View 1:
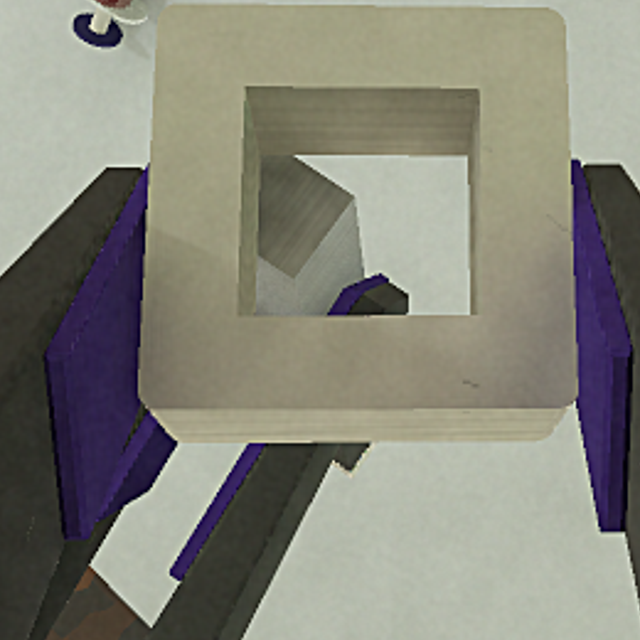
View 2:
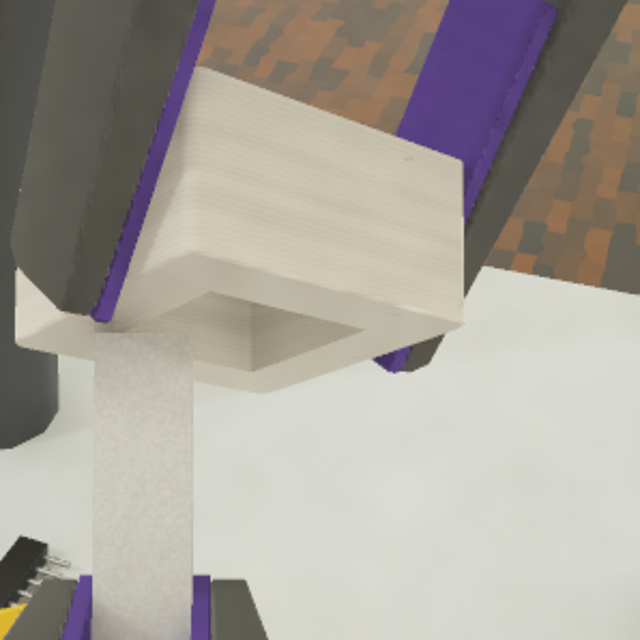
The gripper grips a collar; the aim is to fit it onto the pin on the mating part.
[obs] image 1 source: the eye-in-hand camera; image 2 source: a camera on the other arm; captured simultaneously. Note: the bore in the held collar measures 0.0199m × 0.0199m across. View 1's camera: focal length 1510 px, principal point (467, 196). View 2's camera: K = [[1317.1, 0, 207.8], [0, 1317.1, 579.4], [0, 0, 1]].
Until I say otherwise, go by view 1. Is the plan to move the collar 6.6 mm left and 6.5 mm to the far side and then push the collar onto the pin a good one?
No. Twist the collar 35 degrees clockwise, as seen from its rear end. Then make that move, and push it straight on.
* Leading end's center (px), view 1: (363, 255)
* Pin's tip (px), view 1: (282, 209)
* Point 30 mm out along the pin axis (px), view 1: (249, 95)
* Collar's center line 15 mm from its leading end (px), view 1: (361, 207)
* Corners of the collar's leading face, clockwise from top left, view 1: (183, 80), (544, 83), (555, 441), (165, 443)
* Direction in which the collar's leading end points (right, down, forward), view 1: [-0.06, 0.31, 0.95]
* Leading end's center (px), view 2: (233, 335)
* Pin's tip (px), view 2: (145, 346)
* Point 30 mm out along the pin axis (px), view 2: (146, 74)
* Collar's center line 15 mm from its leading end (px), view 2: (234, 200)
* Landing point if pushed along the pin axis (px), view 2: (233, 347)
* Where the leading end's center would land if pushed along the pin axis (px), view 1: (364, 258)
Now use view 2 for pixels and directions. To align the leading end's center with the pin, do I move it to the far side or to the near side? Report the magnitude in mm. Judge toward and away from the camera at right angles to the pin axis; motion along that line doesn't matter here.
Near side, 0.3 mm
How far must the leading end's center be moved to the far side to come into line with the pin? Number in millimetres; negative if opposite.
-0.3
